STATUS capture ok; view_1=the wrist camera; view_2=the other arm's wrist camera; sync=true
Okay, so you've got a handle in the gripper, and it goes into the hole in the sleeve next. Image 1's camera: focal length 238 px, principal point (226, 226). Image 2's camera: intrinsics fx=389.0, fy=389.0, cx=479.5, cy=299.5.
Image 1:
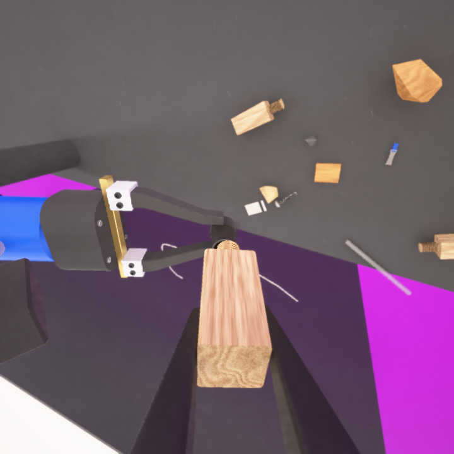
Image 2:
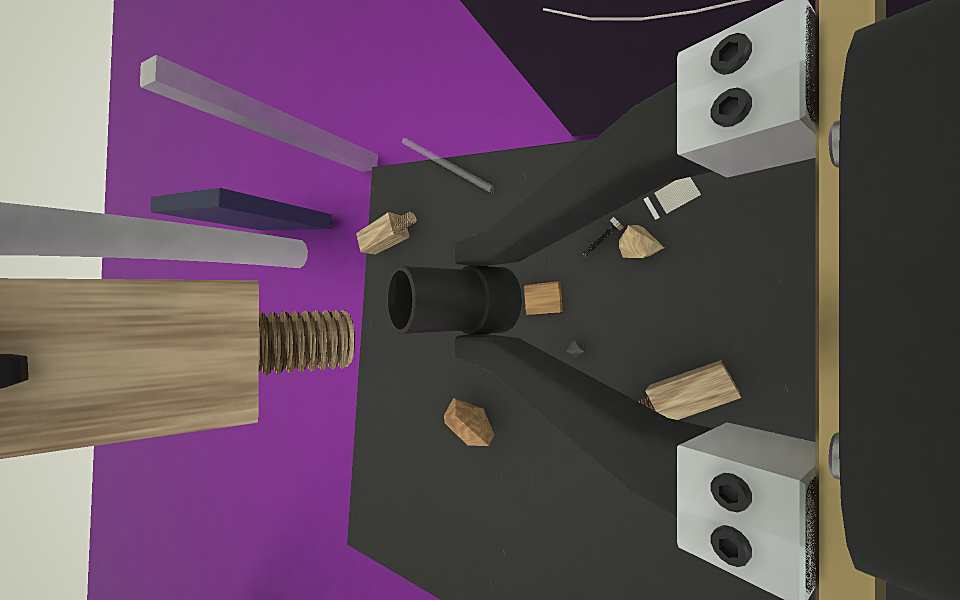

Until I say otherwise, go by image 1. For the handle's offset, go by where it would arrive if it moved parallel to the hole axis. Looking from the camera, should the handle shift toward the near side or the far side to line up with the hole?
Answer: Far side
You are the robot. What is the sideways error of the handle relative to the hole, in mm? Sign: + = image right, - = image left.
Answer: +2.5 mm
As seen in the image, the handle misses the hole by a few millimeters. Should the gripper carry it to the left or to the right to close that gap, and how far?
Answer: To the left, 2.5 mm
